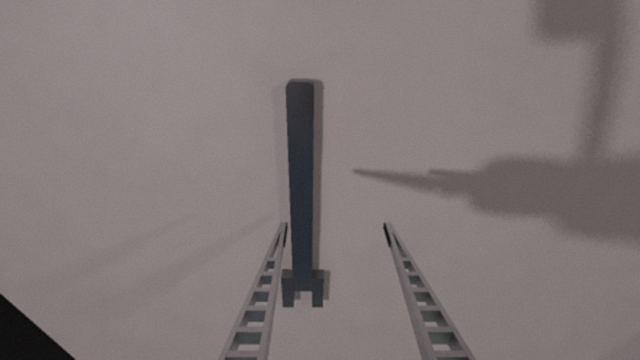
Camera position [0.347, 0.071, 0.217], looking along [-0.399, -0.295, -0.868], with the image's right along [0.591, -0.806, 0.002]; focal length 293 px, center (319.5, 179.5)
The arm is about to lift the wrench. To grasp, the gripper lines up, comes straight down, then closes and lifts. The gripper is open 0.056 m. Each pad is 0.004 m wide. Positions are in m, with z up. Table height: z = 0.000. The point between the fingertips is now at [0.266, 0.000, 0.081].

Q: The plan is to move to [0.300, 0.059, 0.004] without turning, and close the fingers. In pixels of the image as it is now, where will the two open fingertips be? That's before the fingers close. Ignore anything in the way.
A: [254, 86] and [333, 87]

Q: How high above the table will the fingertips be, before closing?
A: 0.004 m

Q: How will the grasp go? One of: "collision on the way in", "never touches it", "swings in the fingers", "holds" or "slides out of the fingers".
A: swings in the fingers
